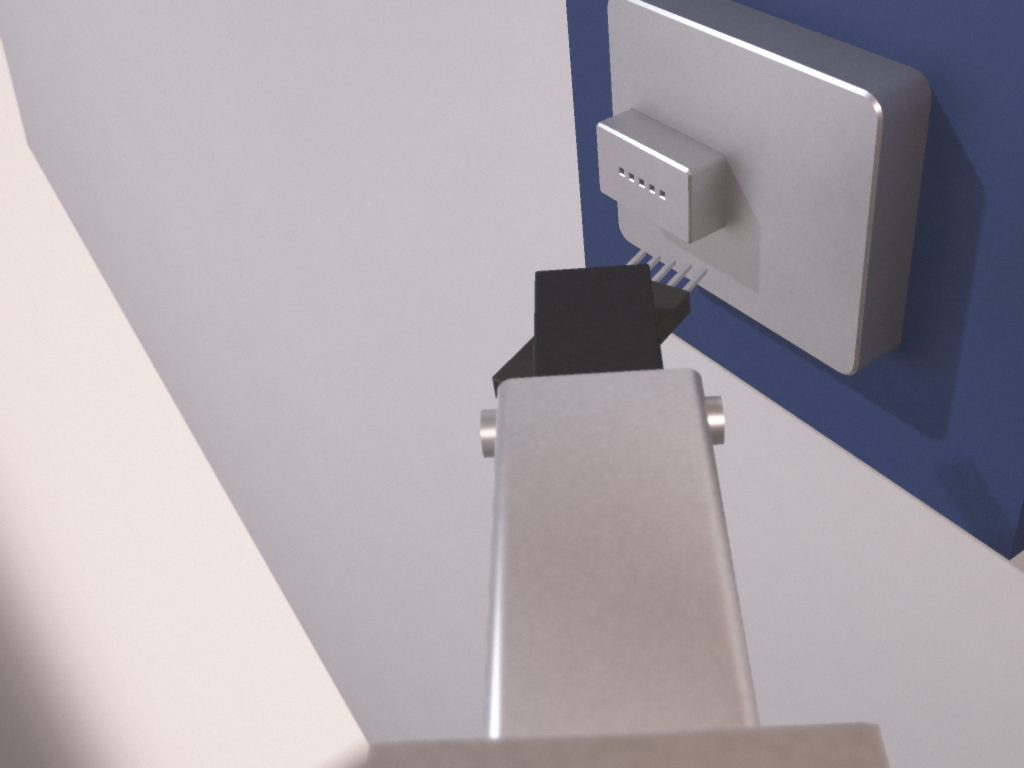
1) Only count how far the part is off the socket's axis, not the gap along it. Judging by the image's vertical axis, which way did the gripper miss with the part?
Down

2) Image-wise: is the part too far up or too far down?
Too far down

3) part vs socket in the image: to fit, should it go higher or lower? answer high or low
high

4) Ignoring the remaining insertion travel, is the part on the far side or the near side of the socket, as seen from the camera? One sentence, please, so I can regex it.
It is on the near side.

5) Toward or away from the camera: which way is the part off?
Toward the camera

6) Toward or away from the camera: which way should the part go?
Away from the camera

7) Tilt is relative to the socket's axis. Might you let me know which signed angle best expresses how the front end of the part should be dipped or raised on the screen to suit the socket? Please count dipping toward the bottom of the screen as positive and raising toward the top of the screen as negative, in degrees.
+14°

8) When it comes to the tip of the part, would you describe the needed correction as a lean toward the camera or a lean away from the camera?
Toward

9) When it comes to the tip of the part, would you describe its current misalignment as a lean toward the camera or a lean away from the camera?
Away

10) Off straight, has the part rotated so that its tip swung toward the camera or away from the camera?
Away from the camera
